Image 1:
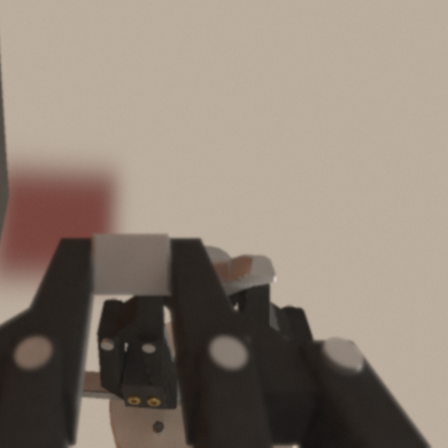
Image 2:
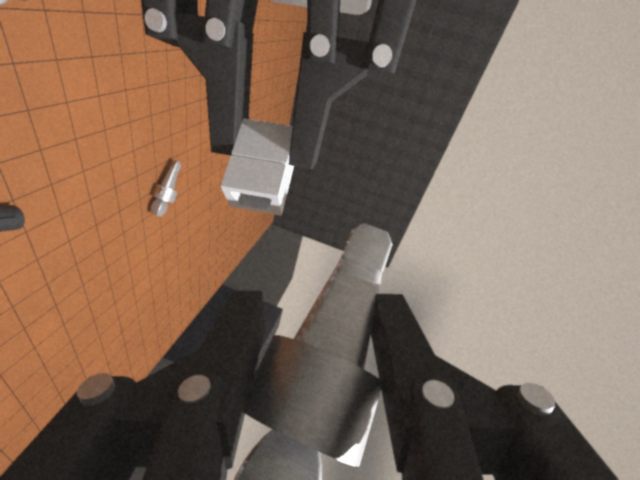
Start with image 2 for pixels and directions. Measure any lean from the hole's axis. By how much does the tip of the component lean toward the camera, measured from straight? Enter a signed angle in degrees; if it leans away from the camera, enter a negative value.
-4°
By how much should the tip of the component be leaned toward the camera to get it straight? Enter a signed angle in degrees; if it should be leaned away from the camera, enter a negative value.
4°
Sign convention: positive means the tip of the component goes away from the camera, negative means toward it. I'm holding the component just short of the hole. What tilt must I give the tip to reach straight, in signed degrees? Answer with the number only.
-4
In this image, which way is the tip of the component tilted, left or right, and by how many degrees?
Right, 13 degrees
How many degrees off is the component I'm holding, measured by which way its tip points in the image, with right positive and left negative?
13°
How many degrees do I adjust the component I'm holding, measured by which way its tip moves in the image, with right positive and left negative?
-13°
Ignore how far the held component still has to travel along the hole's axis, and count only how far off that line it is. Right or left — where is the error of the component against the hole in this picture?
Right
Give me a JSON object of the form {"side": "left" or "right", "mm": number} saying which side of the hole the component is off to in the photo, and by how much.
{"side": "right", "mm": 34.5}
